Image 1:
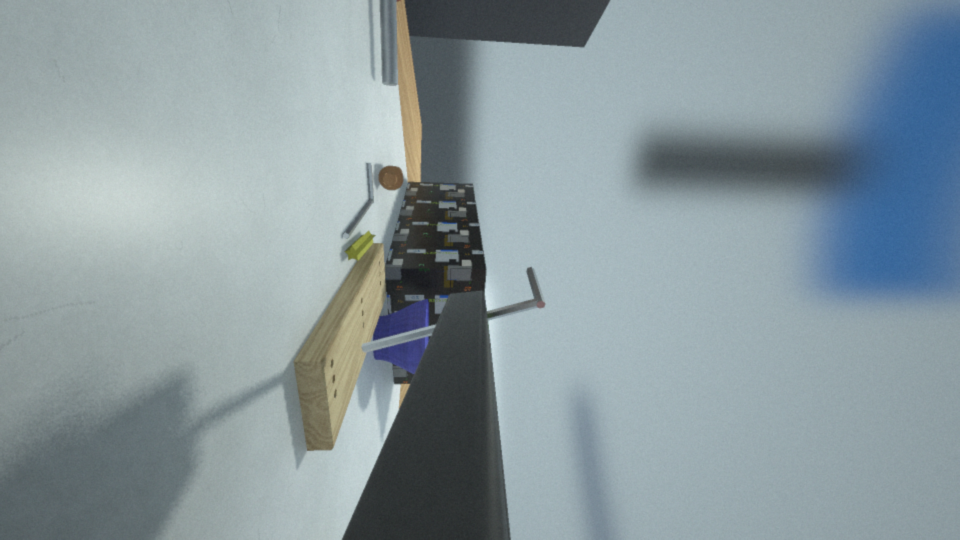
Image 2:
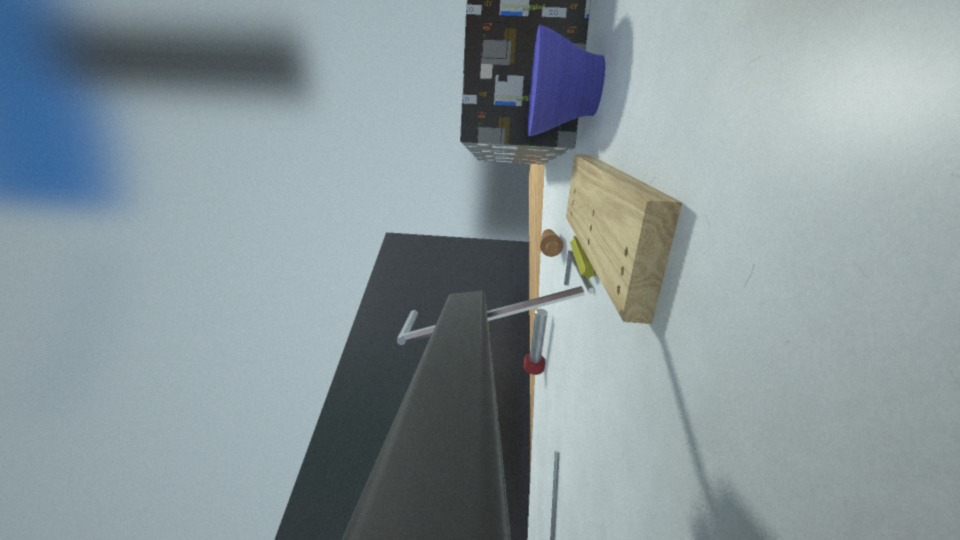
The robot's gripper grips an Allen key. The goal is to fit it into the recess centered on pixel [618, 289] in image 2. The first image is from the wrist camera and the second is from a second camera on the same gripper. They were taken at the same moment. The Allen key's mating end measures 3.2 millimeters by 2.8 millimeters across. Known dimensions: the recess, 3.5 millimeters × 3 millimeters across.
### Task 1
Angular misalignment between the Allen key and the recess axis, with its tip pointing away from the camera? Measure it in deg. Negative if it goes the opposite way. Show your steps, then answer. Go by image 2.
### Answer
If it were straight, the Allen key would be seen about 77° from end-on
It's seen about 82° from end-on
Its rear end leans 82 - 77 = 5° away from the camera, so its tip points toward the camera
Answer: -5
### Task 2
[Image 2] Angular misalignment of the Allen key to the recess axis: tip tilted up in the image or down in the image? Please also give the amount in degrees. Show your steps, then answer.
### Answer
Tip at [583, 290]
50 mm back along its center line: [438, 329]
If it were straight, that would be at [432, 279]
The difference has a component of 49.5 px down in the image
At about 2.97 px/mm, that's 49.5 / 2.97 = 16.7 mm
Its rear end leans asin(16.7 / 50) = 20° that way, so its tip points up in the image
Answer: 20° up
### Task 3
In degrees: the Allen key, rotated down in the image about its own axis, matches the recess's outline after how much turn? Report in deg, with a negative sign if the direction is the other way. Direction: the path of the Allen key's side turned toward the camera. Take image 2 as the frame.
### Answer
6
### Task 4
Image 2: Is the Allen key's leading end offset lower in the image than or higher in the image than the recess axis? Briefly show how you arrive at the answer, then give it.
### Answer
Tip at [583, 290], recess at [618, 289]
Gap along the axis ≈ 9.7 mm
Pushed straight in, it lands at [613, 292]
Its miss has a component of 3.2 px down in the image
Scale that way ≈ 3.13 px/mm
Offset = 3.2 / 3.13 = 1.0 mm
Answer: Lower
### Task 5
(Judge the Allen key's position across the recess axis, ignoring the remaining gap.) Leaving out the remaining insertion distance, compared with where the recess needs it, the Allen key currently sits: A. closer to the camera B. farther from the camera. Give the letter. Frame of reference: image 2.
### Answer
B
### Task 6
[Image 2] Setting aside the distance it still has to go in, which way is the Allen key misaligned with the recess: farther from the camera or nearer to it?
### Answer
Farther
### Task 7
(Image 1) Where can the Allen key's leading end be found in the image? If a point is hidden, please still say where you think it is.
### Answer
[363, 348]
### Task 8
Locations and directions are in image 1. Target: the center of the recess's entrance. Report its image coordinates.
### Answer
[332, 363]
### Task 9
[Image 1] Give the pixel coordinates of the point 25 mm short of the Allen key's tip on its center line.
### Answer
[430, 330]
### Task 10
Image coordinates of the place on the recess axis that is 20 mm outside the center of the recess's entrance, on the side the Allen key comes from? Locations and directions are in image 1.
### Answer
[391, 363]
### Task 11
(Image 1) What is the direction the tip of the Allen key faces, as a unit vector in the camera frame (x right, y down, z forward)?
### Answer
[-0.96, 0.27, 0.11]
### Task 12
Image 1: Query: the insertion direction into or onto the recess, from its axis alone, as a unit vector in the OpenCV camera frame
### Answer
[-1.00, -0.02, -0.08]
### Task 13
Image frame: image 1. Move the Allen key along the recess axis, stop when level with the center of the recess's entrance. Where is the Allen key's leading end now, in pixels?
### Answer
[334, 348]
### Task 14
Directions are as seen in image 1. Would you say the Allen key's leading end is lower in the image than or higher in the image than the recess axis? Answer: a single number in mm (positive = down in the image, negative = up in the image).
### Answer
-5.0
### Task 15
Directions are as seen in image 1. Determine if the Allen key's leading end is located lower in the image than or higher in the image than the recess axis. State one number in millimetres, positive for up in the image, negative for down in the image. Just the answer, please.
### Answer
5.0
